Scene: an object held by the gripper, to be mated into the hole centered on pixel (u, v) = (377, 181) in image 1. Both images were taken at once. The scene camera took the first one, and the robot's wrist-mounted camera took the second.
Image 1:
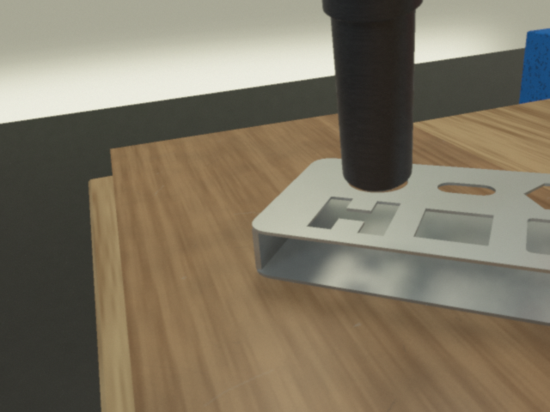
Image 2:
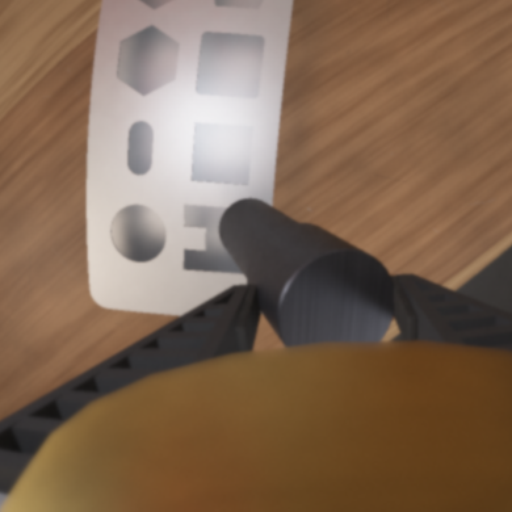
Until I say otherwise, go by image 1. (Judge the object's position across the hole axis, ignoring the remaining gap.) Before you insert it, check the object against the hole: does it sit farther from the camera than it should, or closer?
Closer
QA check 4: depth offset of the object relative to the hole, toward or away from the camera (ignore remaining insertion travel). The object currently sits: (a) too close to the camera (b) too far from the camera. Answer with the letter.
a
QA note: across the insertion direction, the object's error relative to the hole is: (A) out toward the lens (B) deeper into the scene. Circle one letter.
A
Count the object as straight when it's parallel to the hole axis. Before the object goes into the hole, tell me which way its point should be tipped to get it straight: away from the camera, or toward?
Toward
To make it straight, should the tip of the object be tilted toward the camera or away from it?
The tip should be tilted 15° toward the camera.
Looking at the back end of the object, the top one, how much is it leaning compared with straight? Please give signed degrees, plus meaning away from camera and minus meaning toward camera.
-15°
